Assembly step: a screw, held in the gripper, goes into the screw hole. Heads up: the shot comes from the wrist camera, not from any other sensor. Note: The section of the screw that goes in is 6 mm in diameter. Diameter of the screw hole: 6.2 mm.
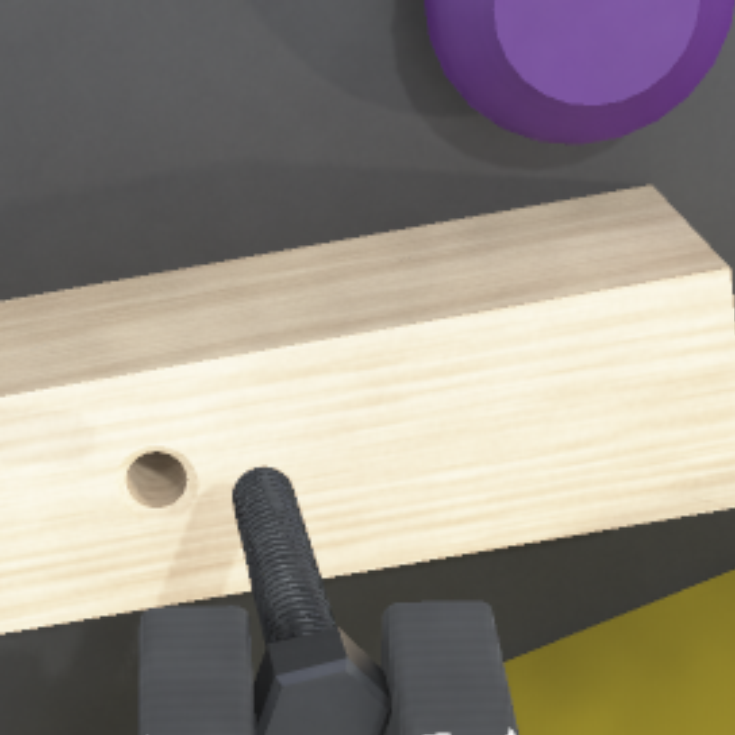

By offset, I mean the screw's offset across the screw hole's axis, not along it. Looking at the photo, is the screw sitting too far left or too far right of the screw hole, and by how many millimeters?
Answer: Too far right, 10 mm

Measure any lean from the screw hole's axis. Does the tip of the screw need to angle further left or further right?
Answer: Further right

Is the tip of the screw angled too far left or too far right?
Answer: Too far left

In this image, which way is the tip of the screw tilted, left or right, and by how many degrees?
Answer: Left, 4 degrees

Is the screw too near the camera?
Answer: Yes

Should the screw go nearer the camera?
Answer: No

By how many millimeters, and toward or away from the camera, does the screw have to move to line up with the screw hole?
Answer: 4 mm away from the camera.
